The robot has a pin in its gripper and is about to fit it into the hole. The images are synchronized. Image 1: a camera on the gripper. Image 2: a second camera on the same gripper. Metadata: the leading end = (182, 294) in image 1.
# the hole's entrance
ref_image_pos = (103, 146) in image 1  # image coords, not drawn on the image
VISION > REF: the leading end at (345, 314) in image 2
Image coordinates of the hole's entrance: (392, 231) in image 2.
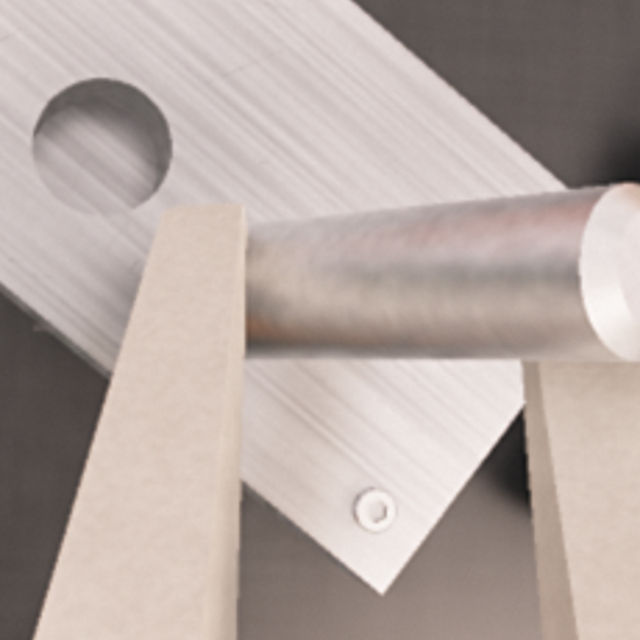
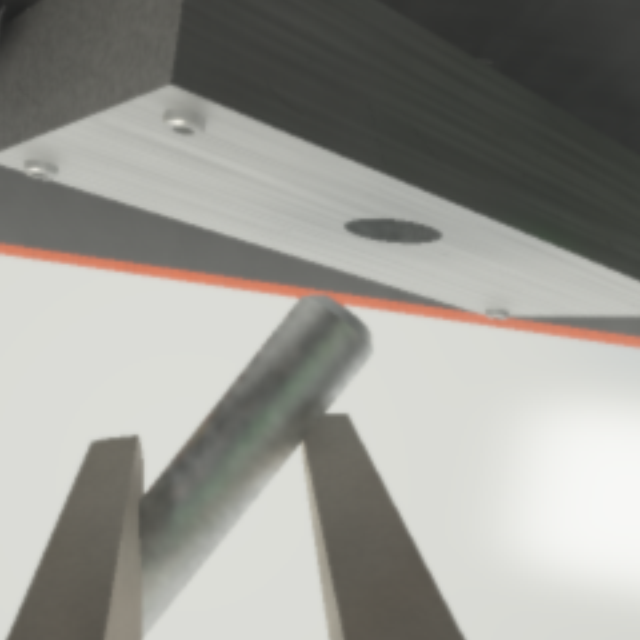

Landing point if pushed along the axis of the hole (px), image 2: (364, 197)
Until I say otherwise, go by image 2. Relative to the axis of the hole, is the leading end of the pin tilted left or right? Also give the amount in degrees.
Right, 30 degrees
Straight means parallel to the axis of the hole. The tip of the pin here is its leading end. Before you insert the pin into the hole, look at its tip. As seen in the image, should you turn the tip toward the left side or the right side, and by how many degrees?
The left side, 30 degrees
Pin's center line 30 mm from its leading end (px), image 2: (186, 513)
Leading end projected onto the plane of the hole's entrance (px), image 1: (164, 301)
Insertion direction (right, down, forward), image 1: [-0.21, 0.09, 0.97]
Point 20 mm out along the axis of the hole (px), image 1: (121, 110)
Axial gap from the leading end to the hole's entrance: 13.6 mm
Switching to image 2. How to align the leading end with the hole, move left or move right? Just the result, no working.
Right
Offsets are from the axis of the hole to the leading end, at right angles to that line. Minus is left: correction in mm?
4.1 mm
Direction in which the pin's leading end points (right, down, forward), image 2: [0.62, -0.78, -0.08]
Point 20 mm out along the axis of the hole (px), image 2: (368, 382)
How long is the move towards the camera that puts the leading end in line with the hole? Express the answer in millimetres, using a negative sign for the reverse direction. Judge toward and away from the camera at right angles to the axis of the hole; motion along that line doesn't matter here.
-14.9
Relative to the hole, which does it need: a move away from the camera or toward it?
away
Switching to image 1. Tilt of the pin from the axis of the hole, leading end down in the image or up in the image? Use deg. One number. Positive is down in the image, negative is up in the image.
0
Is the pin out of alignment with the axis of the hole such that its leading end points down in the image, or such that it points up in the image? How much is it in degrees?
0 degrees
